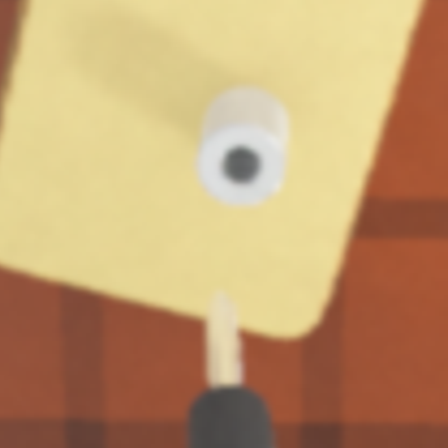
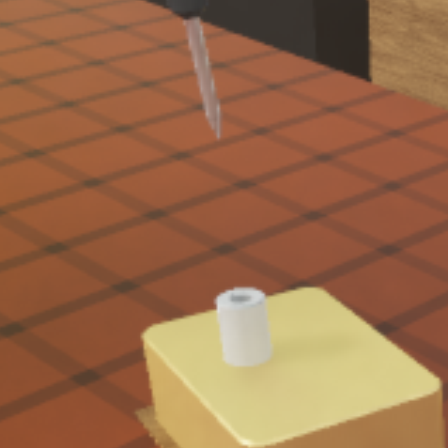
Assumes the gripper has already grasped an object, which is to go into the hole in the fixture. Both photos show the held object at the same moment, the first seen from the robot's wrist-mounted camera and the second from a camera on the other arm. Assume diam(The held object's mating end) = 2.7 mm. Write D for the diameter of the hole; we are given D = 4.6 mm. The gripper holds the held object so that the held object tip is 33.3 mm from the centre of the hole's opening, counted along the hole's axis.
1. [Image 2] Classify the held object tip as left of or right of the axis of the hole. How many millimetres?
0.1 mm left

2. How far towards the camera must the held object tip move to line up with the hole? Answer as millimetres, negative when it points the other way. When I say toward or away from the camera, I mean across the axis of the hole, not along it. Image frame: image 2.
0.6

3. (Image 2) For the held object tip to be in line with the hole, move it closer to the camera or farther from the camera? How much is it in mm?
0.6 mm closer

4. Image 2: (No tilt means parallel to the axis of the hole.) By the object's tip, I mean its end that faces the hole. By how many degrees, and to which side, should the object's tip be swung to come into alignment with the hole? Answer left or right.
5 degrees, left

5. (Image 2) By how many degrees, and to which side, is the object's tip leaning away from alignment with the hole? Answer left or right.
5 degrees, right

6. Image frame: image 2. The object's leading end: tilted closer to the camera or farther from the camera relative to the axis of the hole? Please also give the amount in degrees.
2° farther
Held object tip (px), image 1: (219, 291)
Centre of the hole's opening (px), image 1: (240, 166)
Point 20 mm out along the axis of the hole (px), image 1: (230, 233)
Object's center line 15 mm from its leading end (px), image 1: (224, 364)
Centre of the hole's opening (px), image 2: (240, 297)
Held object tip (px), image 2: (219, 138)
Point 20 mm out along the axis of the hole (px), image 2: (228, 205)
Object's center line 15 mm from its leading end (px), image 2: (201, 61)
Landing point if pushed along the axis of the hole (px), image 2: (240, 296)
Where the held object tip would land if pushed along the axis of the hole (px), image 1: (237, 170)

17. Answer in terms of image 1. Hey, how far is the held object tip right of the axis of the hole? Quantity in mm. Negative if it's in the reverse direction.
-0.2

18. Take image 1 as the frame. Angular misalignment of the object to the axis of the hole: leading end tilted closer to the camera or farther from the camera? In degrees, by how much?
1° closer
